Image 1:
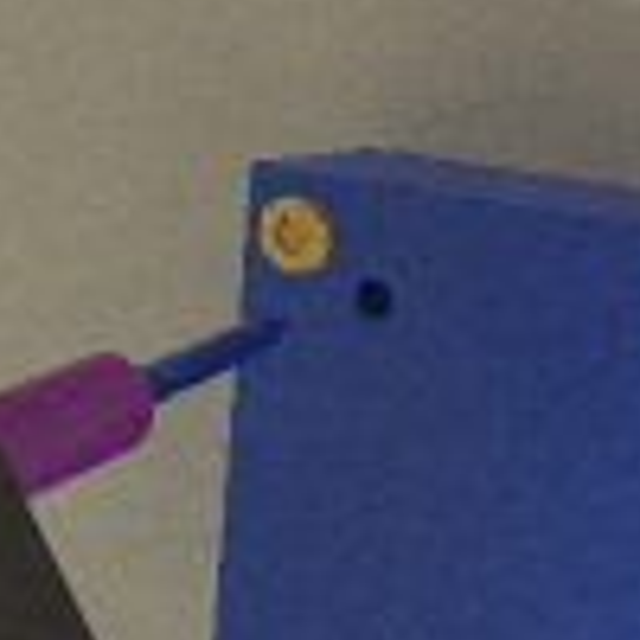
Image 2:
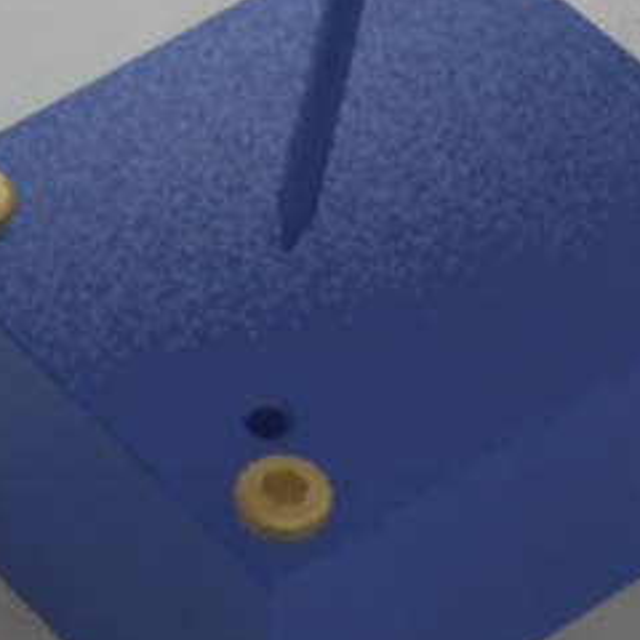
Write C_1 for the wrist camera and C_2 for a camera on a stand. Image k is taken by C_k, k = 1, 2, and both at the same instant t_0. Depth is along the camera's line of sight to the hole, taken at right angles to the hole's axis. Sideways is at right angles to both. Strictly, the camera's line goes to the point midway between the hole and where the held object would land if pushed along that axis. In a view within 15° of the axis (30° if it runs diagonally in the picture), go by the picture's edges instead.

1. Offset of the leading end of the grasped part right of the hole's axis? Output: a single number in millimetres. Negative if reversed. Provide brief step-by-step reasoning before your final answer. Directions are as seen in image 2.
Tip at (286, 250), hole at (267, 418)
Gap along the axis ≈ 18.0 mm
Pushed straight in, it lands at (268, 418)
Its miss has a component of 0.2 px right
Scale that way ≈ 13.86 px/mm
Offset = 0.2 / 13.86 = 0.0 mm
So: 0.0

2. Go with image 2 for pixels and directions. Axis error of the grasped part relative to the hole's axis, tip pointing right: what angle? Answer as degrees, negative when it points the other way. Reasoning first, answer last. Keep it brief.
Tip at (286, 250)
20 mm back along its center line: (334, 39)
If it were straight, that would be at (309, 45)
The difference has a component of 24.1 px right
At about 15.34 px/mm, that's 24.1 / 15.34 = 1.6 mm
Its tail end leans asin(1.6 / 20) = 5° that way, so its tip points left
So: -5

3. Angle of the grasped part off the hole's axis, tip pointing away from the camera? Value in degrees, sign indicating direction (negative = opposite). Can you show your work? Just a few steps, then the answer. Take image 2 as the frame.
If it were straight, the grasped part would be seen about 43° from end-on
It's seen about 46° from end-on
Its tail end leans 46 - 43 = 3° away from the camera, so its tip points towards the camera
So: -3

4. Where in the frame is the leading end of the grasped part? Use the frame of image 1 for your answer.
(287, 323)

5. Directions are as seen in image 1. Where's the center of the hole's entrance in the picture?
(370, 299)

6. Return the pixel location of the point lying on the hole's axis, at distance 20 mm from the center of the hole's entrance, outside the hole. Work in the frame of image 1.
(277, 325)

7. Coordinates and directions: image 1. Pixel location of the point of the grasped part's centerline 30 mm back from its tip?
(98, 407)

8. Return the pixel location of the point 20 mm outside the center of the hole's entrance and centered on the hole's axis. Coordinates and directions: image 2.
(288, 231)

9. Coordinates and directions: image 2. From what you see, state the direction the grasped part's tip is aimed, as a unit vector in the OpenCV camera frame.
[-0.03, 0.68, 0.73]

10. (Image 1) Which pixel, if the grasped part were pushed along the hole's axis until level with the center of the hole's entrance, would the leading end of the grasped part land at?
(370, 299)
